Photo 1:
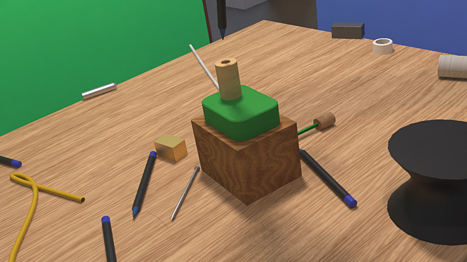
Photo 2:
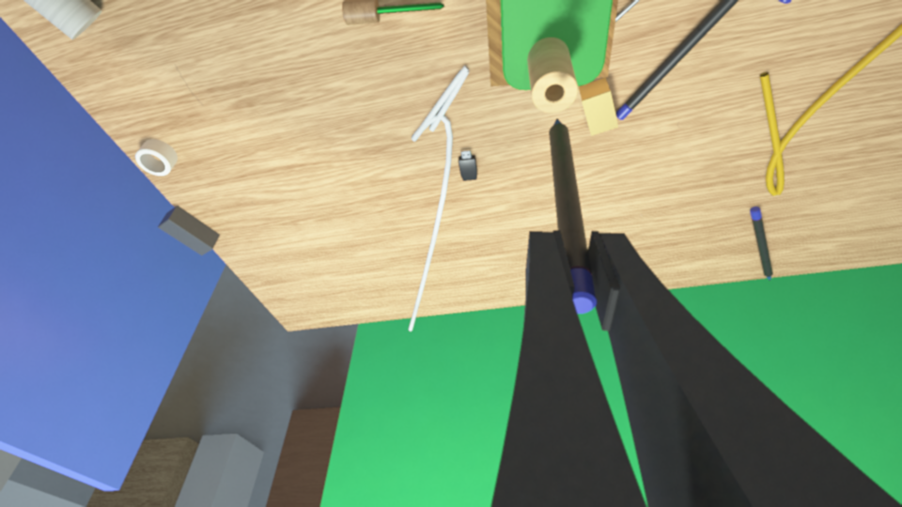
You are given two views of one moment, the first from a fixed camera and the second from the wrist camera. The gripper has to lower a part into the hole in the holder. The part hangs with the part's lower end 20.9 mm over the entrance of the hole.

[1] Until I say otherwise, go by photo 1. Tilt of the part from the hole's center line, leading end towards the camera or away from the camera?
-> away
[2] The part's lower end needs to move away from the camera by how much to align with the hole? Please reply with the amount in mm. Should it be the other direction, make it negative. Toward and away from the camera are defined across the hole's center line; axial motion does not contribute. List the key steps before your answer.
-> Photo 1: leading end at (222, 39), hole at (225, 61)
Photo 2: leading end at (557, 119), hole at (554, 93)
Let g be the gap along the axis, d the offset away from photo 1's camera, and s the offset to the right in photo 1
s ≈ 0.9 mm
In photo 1 it looks 19.6 mm out along the axis: 0.93 g + 0.37 d = 19.6
In photo 2 it looks -1.0 mm across the axis (right is positive): -0.66 d - 0.75 s = -1.0
Solving: g = 20.9 mm, d = 0.5 mm
=> -0.5
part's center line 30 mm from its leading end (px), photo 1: (221, 7)
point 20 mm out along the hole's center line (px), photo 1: (222, 41)
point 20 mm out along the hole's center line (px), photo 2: (559, 117)
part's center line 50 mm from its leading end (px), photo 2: (565, 182)
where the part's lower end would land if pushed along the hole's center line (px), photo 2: (552, 93)
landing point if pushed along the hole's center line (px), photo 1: (226, 61)
